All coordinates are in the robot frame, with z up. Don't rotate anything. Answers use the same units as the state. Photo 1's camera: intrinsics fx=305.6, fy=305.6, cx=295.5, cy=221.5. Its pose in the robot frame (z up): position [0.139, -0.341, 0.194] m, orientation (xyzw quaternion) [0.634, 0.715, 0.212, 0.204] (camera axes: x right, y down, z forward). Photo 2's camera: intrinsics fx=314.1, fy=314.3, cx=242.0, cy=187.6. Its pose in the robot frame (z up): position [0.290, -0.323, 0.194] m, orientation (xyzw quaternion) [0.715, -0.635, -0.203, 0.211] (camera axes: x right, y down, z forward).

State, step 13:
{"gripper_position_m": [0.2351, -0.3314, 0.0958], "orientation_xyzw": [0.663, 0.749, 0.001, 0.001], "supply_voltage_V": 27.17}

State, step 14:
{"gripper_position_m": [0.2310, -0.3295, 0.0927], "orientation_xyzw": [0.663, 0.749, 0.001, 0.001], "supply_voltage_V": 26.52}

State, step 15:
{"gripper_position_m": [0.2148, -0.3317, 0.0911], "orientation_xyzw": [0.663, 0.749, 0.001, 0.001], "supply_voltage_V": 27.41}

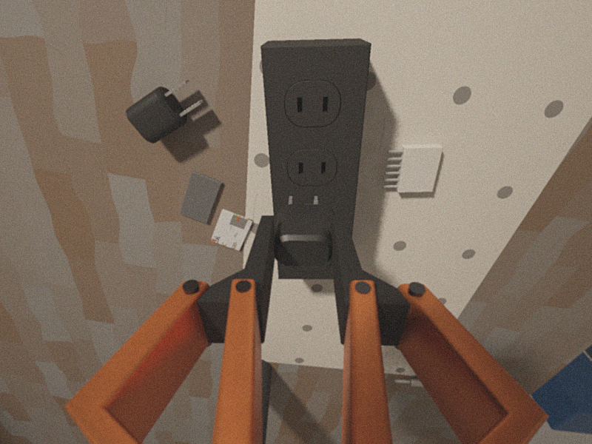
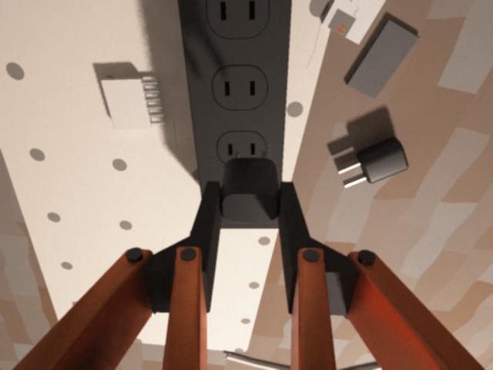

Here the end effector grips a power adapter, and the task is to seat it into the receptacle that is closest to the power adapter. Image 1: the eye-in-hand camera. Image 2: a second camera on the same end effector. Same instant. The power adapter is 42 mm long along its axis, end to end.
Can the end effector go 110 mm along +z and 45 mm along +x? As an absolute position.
[0.2598, -0.3317, 0.2011]

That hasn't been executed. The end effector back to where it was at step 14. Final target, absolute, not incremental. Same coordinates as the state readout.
[0.2310, -0.3295, 0.0927]

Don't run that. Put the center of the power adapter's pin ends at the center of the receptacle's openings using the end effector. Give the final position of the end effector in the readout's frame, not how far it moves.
[0.2063, -0.3278, 0.0682]
